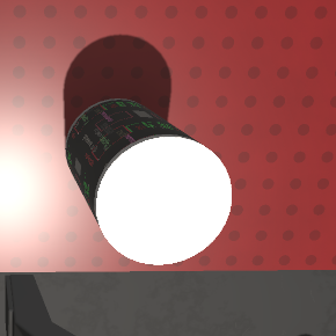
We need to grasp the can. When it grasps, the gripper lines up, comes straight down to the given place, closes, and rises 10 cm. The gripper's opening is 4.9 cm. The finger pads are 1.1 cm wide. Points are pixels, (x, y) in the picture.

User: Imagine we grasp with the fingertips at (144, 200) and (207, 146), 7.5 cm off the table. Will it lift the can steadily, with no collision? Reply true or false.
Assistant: false
